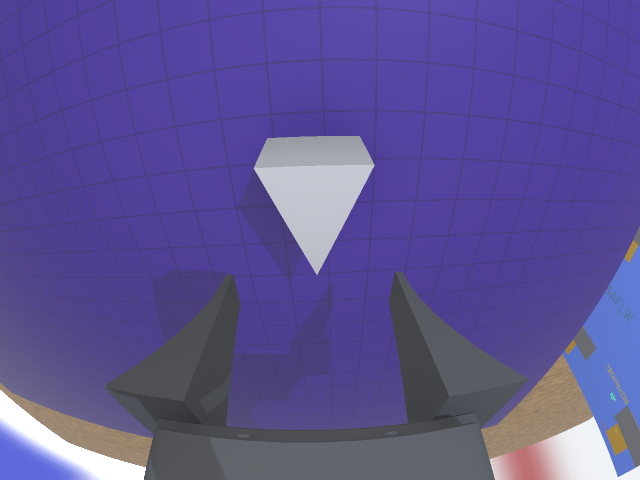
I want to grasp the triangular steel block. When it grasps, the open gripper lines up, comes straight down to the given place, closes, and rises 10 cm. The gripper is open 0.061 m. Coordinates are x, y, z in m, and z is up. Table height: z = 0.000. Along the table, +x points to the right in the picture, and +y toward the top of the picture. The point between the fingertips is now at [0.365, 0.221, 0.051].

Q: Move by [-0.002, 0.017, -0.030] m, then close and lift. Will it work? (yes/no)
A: yes
